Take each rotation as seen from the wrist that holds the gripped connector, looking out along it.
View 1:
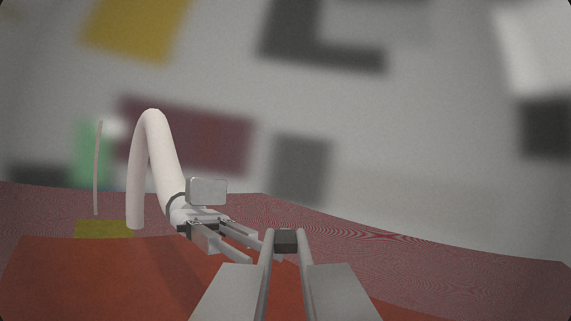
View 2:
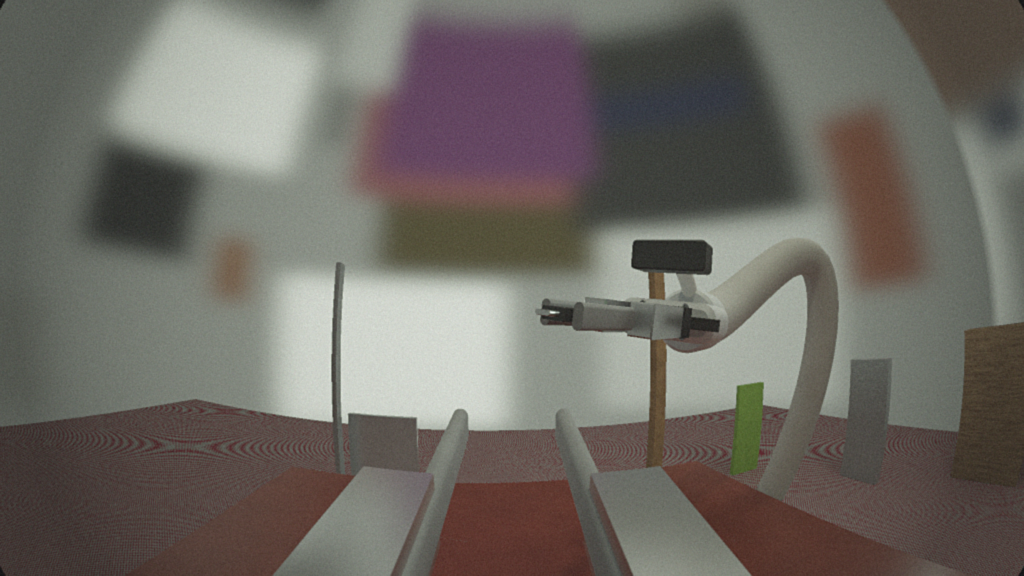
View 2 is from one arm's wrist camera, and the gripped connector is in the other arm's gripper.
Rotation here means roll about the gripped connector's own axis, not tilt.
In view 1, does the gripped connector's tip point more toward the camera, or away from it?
away
